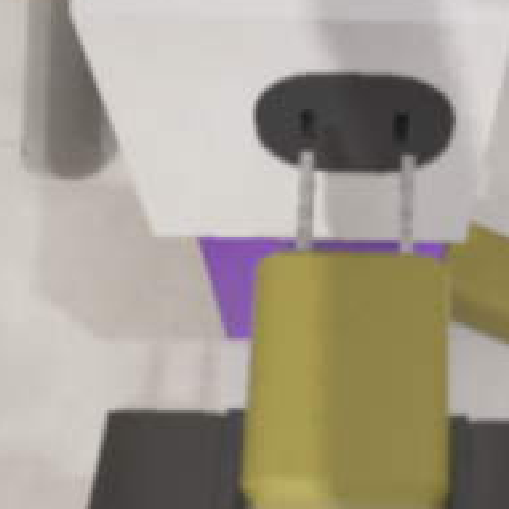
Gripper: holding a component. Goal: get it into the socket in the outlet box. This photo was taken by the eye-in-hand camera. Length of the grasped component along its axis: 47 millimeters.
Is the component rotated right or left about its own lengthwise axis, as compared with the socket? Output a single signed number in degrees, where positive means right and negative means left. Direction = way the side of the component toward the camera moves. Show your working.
Across its tip, its midline runs from (302, 165) to (413, 168)
Matched to the socket, that would run from (302, 164) to (413, 169)
So it's rolled about 1° left
So: -1
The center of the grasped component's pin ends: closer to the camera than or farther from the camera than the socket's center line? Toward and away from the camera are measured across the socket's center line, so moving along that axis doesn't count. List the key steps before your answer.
Tip at (358, 167), socket at (354, 127)
Gap along the axis ≈ 10.8 mm
Pushed straight in, it lands at (358, 95)
Its miss has a component of 32.4 px closer to the camera
Scale that way ≈ 4.8 px/mm
Offset = 32.4 / 4.8 = 6.8 mm
So: Closer
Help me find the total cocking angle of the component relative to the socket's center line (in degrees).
2
